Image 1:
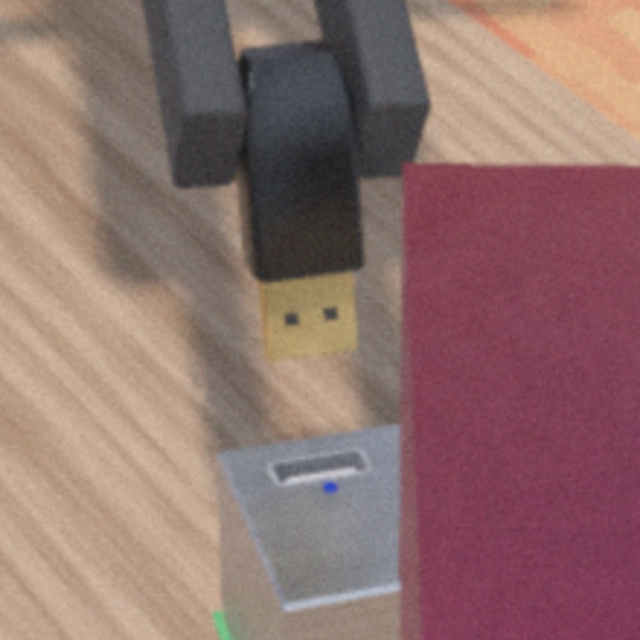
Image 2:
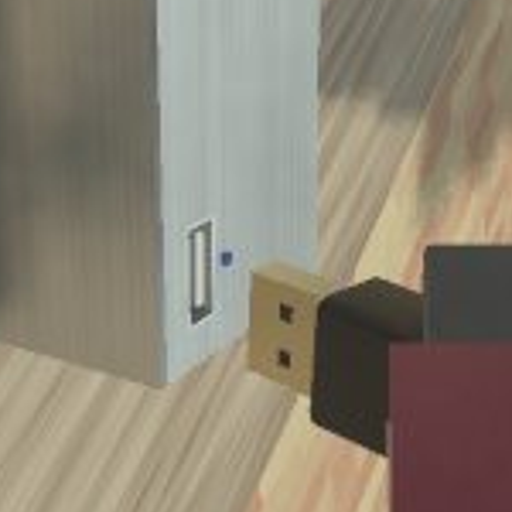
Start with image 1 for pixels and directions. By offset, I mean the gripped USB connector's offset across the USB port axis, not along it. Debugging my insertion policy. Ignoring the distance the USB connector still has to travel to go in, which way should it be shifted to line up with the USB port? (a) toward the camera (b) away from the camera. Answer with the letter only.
a
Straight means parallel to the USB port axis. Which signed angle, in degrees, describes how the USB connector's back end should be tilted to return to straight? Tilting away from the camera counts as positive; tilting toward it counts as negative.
-10°
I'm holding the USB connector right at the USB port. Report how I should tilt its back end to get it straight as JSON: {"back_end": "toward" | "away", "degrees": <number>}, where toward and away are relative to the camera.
{"back_end": "toward", "degrees": 10}
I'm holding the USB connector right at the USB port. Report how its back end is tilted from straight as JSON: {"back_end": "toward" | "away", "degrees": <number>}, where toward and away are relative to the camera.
{"back_end": "away", "degrees": 10}
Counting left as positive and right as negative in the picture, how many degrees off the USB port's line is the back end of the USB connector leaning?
4°
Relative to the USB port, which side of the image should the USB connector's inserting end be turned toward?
Left
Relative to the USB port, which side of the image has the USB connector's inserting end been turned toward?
Right
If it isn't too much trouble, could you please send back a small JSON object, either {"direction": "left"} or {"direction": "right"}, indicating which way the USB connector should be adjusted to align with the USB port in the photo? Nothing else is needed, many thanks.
{"direction": "right"}
